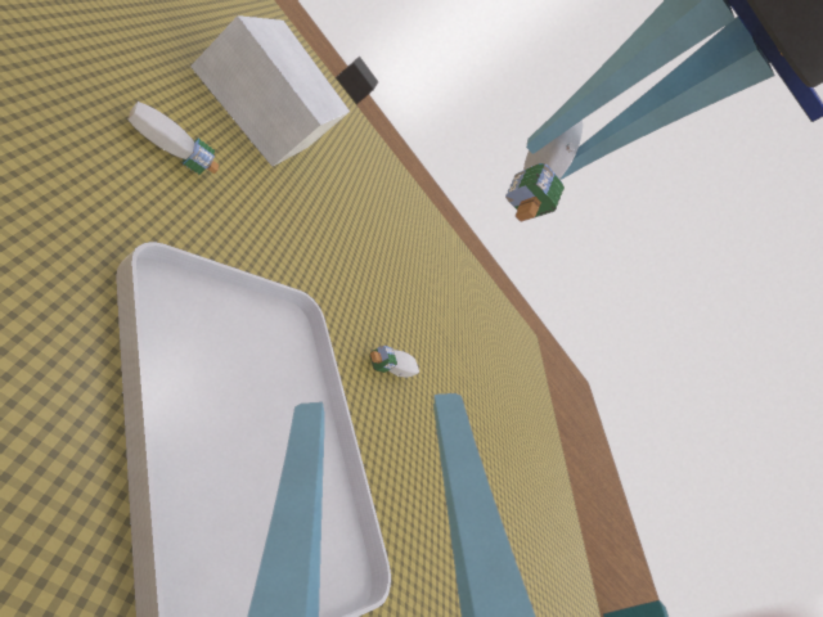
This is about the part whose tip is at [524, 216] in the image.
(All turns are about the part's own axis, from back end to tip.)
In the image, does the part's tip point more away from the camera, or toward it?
toward
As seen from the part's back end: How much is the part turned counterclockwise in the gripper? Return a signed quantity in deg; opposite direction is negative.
6
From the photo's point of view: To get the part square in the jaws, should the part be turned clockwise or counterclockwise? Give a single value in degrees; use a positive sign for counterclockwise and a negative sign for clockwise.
6
